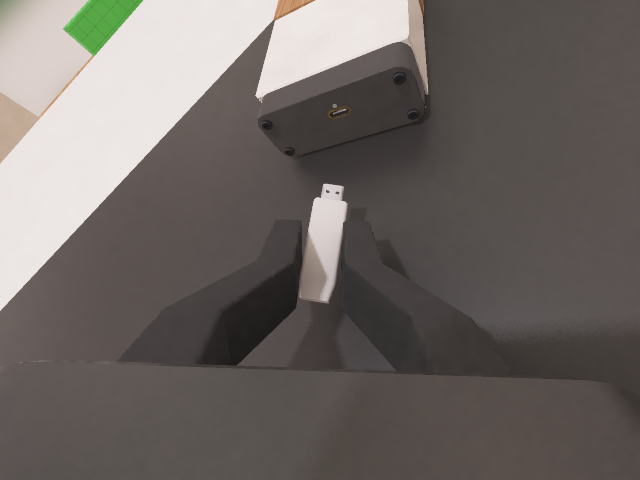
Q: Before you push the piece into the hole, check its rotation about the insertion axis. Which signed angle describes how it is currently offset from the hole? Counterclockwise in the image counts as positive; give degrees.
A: -28.2°
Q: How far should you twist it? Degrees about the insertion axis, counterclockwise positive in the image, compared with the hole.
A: +28.2
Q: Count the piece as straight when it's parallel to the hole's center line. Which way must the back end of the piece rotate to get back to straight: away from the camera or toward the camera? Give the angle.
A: Toward the camera, 9.3°
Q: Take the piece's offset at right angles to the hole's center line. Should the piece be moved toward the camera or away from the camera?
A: away from the camera
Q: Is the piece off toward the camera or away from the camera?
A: toward the camera
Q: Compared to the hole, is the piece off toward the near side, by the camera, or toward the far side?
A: Toward the near side, 4.5 mm.
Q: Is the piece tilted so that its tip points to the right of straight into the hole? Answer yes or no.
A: yes
